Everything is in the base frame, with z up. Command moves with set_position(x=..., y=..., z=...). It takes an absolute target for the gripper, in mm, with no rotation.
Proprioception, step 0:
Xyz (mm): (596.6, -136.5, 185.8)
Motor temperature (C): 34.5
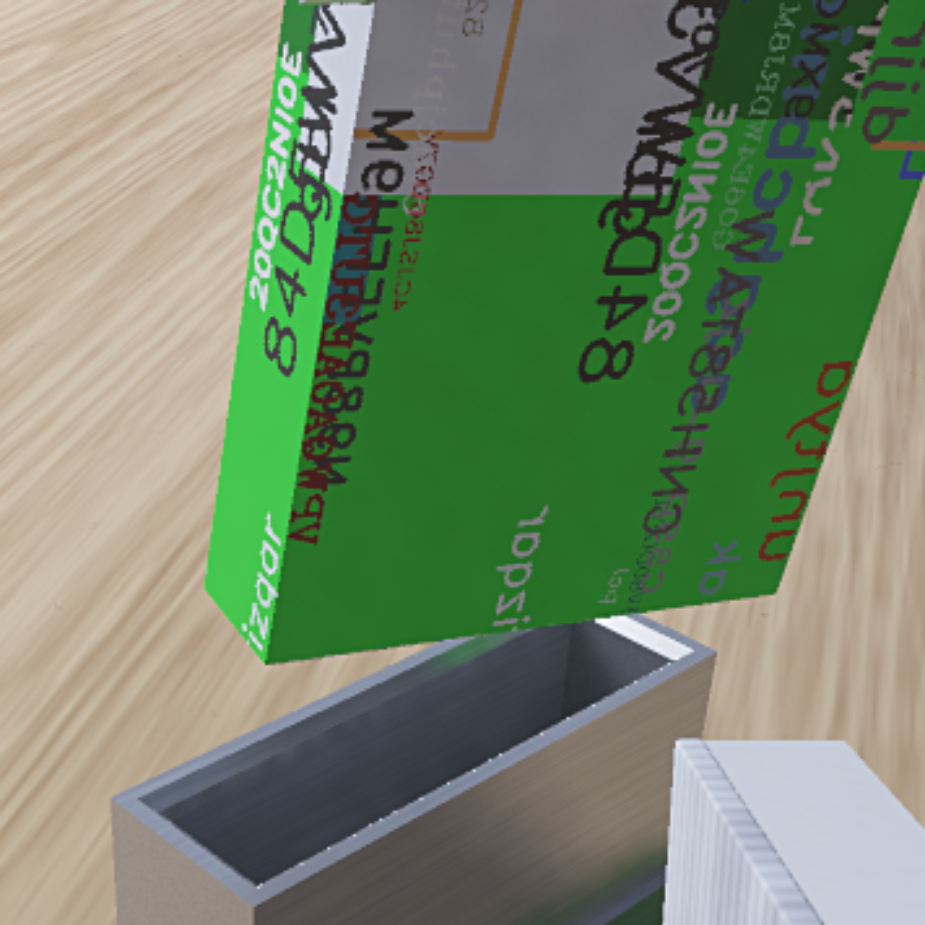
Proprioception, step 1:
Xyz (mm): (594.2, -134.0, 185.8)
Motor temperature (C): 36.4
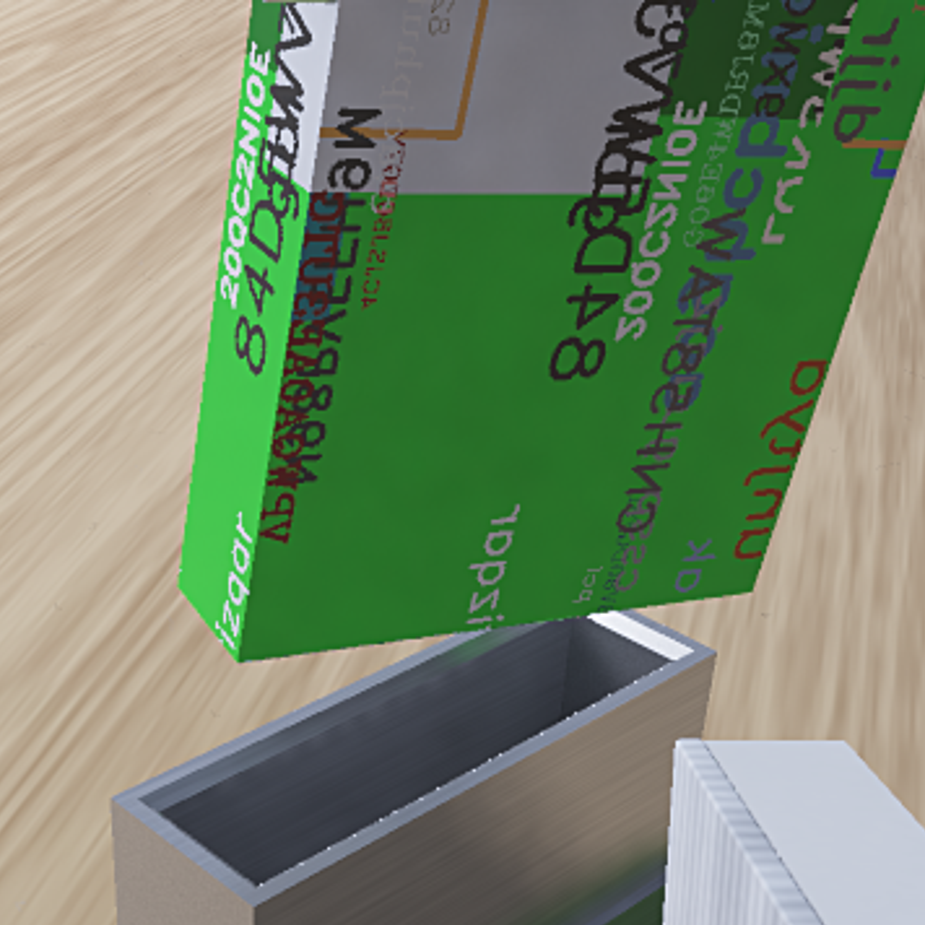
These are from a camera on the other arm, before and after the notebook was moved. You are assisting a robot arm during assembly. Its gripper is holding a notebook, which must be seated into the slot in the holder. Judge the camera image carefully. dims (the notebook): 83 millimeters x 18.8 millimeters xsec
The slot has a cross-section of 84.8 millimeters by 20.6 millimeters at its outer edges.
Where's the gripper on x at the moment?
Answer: 594.2 mm

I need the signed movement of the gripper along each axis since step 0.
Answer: (-2.4, 2.5, 0.0)

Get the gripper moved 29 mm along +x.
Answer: set_position(x=623.2, y=-134.0, z=185.8)
